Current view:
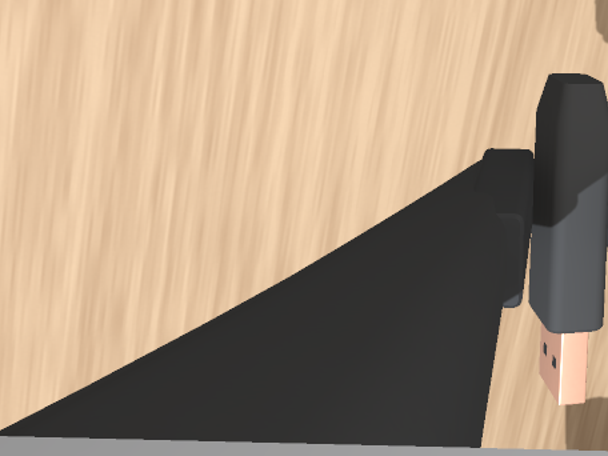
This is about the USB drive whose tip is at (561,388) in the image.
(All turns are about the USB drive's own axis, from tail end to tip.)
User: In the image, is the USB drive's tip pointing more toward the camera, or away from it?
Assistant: away
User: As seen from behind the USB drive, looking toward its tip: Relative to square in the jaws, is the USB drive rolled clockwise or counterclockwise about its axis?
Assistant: counterclockwise
